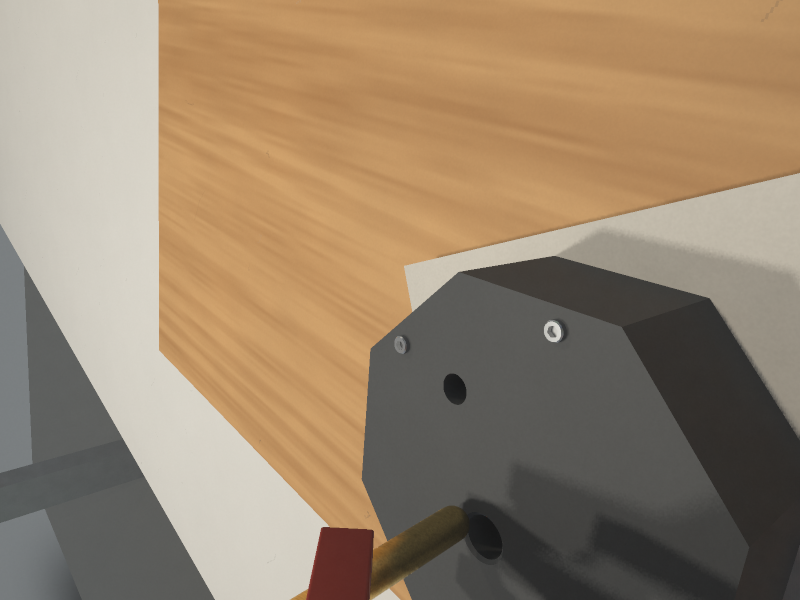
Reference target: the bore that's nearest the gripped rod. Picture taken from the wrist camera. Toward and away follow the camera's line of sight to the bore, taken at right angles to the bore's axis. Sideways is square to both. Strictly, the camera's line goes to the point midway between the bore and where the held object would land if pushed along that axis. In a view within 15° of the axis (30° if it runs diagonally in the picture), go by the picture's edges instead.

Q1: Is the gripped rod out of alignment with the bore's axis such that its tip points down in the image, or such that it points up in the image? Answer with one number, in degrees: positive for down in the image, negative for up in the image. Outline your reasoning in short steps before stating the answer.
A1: Tip at (463, 516)
20 mm back along its center line: (394, 560)
If it were straight, that would be at (392, 554)
The difference has a component of 6.2 px down in the image
At about 5.53 px/mm, that's 6.2 / 5.53 = 1.1 mm
Its tail end leans asin(1.1 / 20) = 3° that way, so its tip points up in the image
=> -3
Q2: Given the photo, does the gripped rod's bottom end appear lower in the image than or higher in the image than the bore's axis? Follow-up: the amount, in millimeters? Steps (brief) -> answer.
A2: Tip at (463, 516), bore at (482, 538)
Gap along the axis ≈ 1.5 mm
Pushed straight in, it lands at (468, 514)
Its miss has a component of 27.9 px up in the image
Scale that way ≈ 5.02 px/mm
Offset = 27.9 / 5.02 = 5.6 mm
=> Higher, 5.6 mm
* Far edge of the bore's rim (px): (469, 545)
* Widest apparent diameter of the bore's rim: 49 px
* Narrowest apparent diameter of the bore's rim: 29 px
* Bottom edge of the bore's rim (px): (493, 560)
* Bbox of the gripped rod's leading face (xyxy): [457, 509, 469, 524]
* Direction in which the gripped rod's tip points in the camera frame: [0.73, -0.19, 0.66]
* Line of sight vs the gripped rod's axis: 51°
